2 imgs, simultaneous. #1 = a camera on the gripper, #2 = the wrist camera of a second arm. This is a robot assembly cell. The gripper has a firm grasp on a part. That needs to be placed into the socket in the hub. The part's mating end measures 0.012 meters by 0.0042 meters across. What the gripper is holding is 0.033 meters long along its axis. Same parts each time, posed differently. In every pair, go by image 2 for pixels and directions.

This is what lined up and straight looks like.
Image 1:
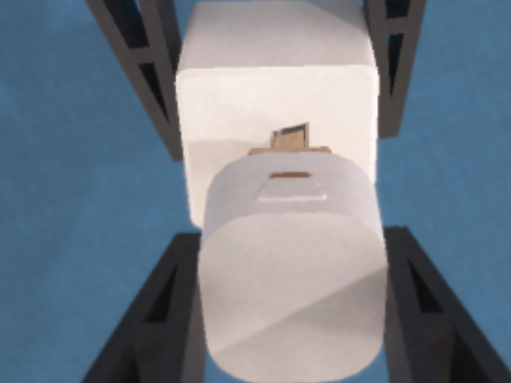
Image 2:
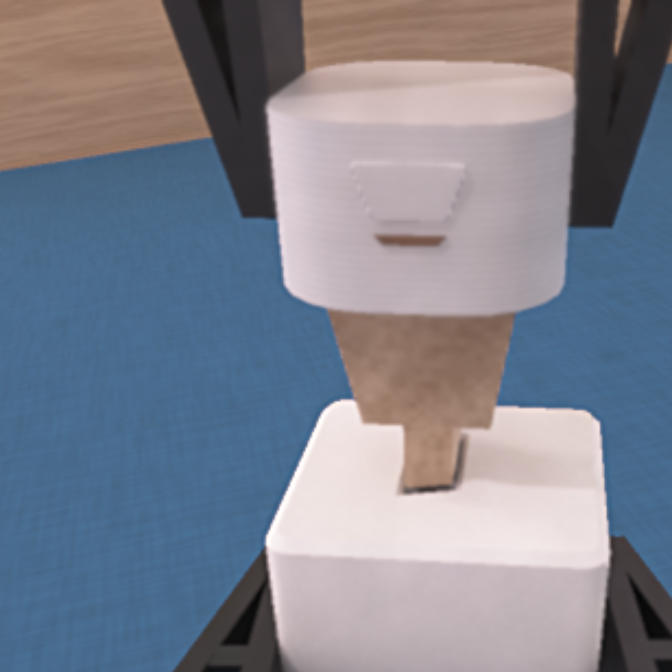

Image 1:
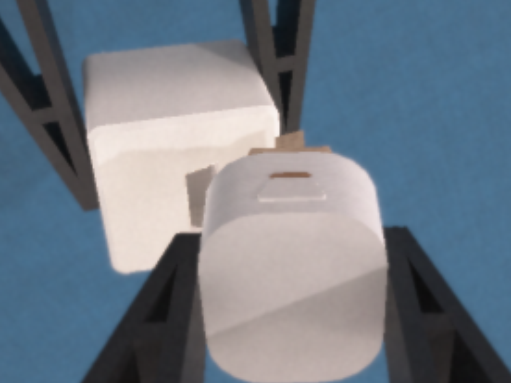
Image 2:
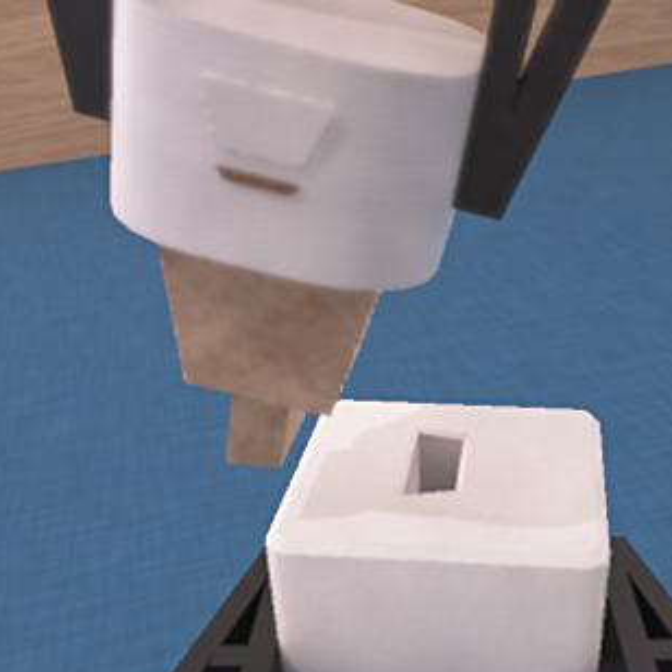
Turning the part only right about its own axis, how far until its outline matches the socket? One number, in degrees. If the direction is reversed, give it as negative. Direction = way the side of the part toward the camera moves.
0

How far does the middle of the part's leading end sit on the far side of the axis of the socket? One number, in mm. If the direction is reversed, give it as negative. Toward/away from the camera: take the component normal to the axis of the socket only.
-6.5
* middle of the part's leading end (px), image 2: [269, 435]
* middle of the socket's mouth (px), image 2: [435, 459]

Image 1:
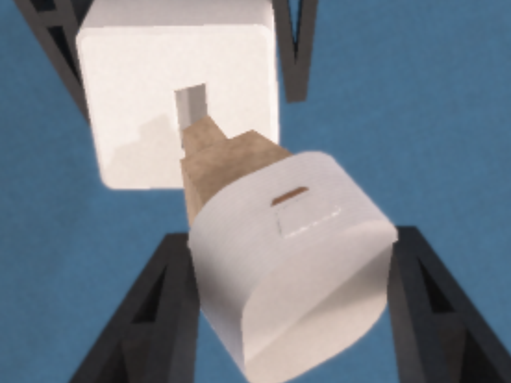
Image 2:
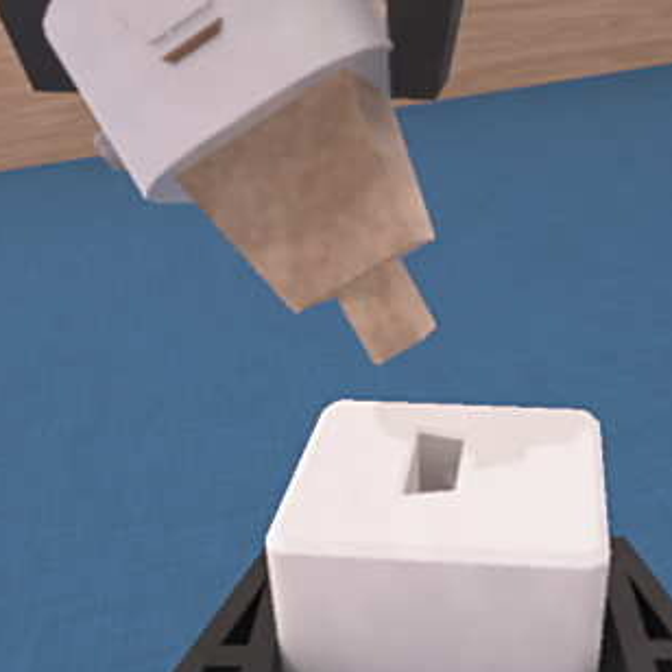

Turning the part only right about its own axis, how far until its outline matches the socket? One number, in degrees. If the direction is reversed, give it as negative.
-3

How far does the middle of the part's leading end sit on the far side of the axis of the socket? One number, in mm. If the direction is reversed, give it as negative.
-2.0
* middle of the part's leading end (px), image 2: [409, 344]
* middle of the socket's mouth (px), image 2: [435, 459]

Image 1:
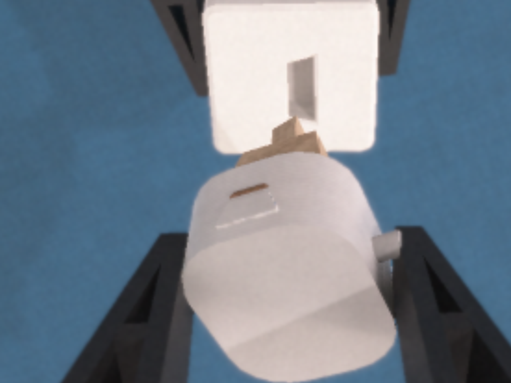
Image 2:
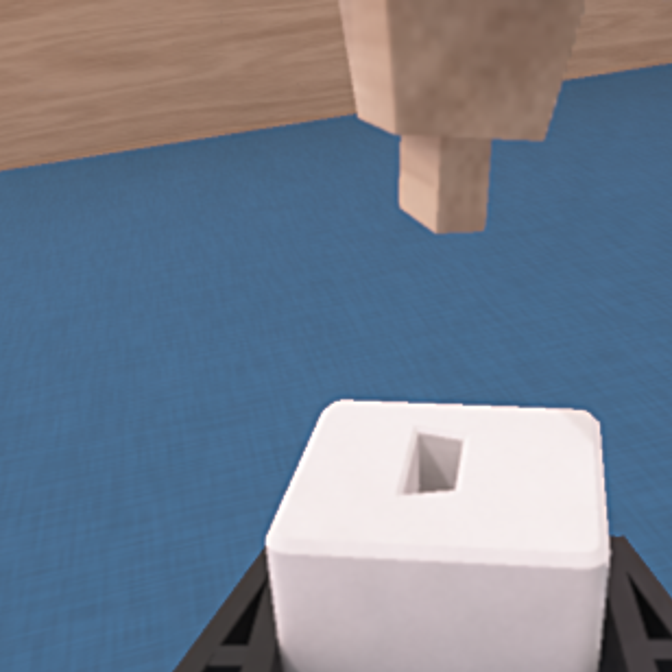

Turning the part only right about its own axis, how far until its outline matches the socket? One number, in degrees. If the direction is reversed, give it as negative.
-21

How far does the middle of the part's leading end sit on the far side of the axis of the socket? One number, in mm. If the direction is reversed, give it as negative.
-2.4
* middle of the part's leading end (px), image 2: [441, 220]
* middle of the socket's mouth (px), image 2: [435, 459]
